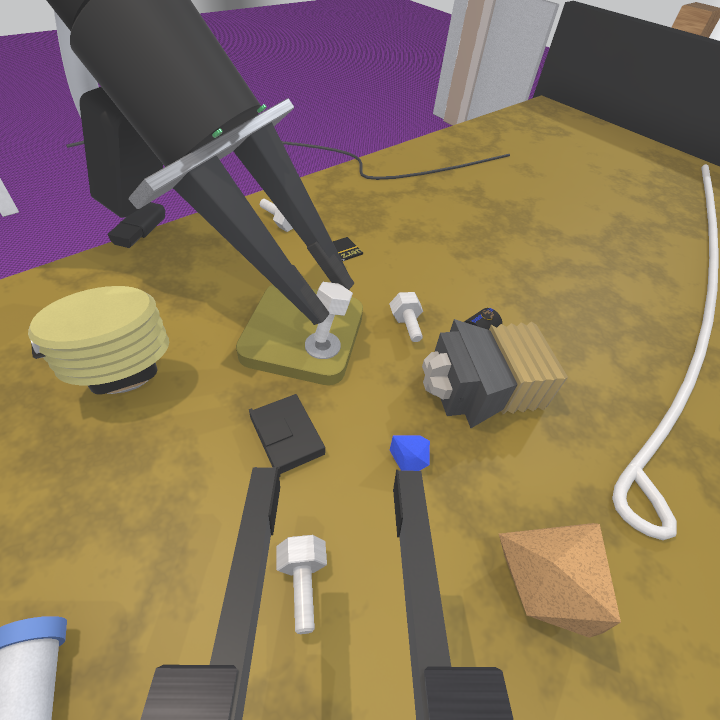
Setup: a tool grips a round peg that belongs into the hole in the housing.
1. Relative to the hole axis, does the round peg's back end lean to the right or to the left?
right
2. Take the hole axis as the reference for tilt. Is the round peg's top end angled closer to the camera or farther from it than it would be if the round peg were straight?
It's angled farther from the camera.
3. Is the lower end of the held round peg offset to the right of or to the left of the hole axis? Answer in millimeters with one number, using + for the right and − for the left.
-2.1
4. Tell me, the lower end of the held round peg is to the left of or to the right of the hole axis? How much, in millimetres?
2.1 mm left
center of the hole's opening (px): [322, 344]
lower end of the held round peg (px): [319, 340]
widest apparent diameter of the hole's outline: 16 px
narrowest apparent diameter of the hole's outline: 12 px
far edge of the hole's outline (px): [322, 338]
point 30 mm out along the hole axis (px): [323, 309]
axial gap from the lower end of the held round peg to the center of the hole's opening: 3.3 mm
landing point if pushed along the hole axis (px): [319, 343]
